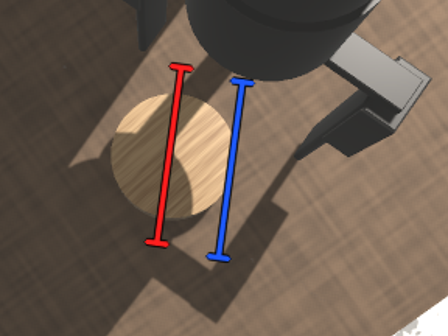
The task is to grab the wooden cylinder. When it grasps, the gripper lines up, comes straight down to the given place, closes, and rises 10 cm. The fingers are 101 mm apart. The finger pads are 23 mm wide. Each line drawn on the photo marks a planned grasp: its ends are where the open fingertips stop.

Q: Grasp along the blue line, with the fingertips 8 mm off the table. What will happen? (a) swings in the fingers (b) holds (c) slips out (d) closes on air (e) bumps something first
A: c
